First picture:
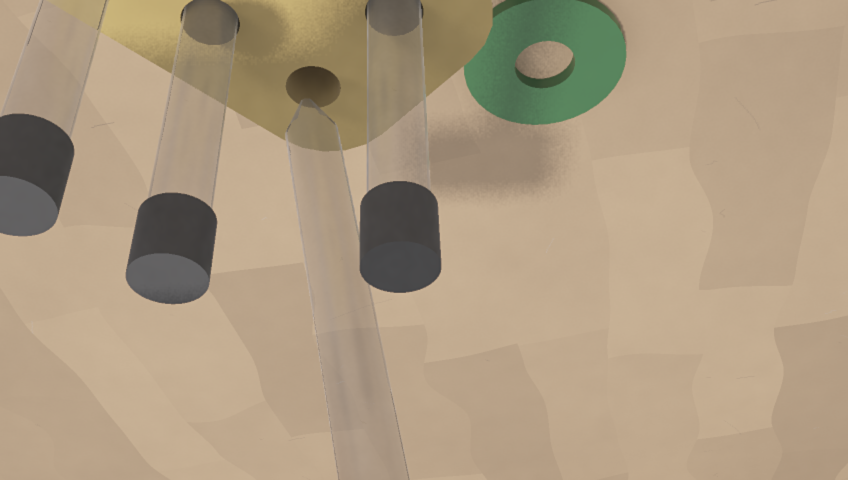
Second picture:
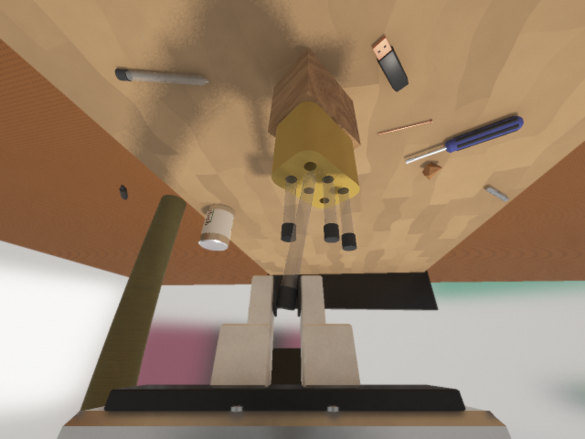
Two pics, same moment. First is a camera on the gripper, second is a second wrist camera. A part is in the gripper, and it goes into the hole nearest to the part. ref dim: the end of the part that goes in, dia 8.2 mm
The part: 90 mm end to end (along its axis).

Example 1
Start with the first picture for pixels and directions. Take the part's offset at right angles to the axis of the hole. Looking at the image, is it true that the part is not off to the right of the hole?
Yes
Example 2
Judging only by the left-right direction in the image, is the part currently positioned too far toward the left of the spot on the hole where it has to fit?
Yes
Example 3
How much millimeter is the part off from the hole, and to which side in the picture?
0.9 mm to the left
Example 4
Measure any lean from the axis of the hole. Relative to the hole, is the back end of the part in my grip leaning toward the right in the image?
Yes
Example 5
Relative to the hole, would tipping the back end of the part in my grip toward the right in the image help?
No
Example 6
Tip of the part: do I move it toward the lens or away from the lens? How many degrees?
Toward the lens, 2°
